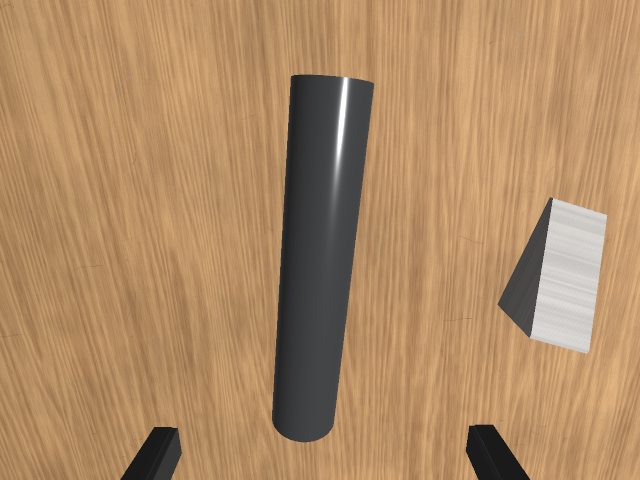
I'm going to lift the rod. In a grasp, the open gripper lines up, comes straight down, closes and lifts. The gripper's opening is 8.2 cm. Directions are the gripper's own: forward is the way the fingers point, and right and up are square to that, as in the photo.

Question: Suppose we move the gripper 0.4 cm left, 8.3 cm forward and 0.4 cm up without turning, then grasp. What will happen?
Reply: The fingers miss it, and close on air.

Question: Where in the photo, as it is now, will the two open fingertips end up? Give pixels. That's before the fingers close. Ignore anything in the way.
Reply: [230, 297] and [396, 296]

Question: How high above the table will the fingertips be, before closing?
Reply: 4.2 cm
